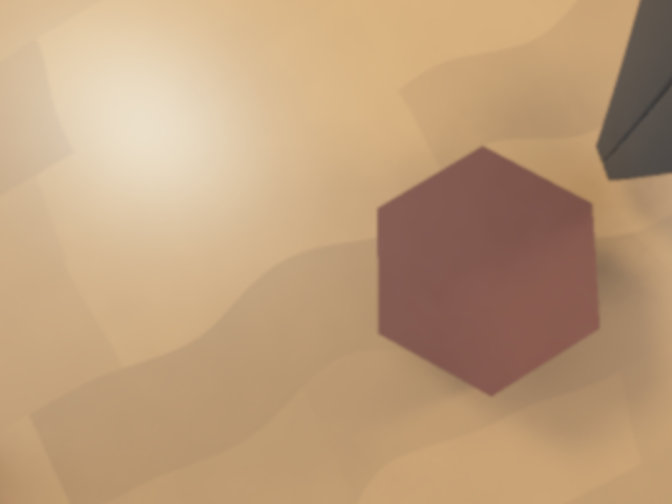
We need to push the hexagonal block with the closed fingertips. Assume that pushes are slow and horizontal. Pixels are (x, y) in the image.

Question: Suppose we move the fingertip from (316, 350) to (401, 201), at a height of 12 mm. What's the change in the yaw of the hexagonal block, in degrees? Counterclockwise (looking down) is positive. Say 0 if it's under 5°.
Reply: -21
